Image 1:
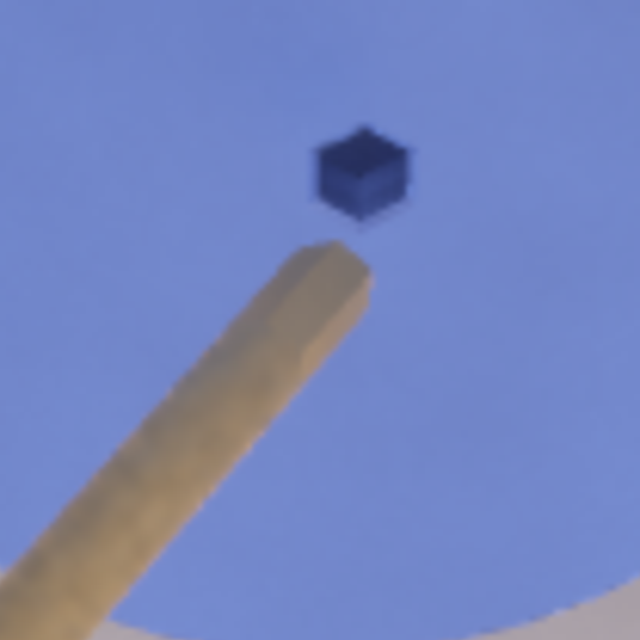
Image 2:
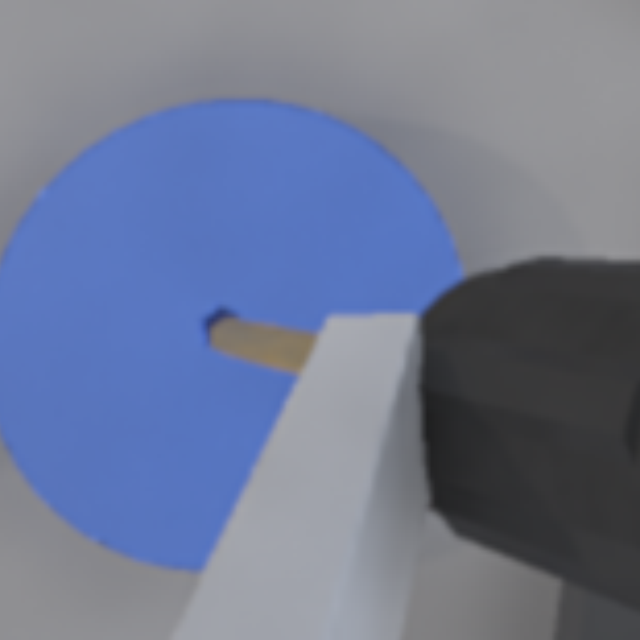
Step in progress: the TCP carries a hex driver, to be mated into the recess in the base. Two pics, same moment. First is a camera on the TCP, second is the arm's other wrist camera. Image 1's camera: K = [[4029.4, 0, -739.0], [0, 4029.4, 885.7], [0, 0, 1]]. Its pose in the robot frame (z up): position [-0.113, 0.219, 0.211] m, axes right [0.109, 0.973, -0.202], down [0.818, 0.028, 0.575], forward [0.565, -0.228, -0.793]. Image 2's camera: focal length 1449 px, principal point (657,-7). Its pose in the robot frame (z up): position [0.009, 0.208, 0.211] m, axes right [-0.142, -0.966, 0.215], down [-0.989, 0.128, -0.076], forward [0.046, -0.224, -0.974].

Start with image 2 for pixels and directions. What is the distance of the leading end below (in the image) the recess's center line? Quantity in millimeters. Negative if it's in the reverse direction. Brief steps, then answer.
Leading end at (226,336), recess at (221,328)
Gap along the axis ≈ 10.7 mm
Pushed straight in, it lands at (232,323)
Its miss has a component of 4.6 px toward the top of the picture
Scale that way ≈ 7.73 px/mm
Offset = 4.6 / 7.73 = 0.6 mm
Final answer: -0.6

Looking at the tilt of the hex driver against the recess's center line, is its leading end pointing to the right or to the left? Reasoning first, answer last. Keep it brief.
Leading end at (226,336)
50 mm back along its center line: (390,372)
If it were straight, that would be at (186,420)
The difference has a component of 202.8 px to the right
At about 11.06 px/mm, that's 202.8 / 11.06 = 18.3 mm
Its rear end leans asin(18.3 / 50) = 21° that way, so its leading end points to the left
Final answer: Left

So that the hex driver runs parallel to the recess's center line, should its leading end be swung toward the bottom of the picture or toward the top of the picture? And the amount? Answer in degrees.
Up, 3°
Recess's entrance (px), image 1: (362,178)
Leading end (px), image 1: (333,277)
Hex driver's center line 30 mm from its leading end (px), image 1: (87,559)
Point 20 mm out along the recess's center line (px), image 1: (368,357)
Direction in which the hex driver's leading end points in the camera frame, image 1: [0.55, -0.53, 0.65]
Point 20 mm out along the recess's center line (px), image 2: (208,353)
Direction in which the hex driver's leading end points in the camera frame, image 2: [-0.56, 0.12, 0.82]
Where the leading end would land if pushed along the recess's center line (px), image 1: (331,185)
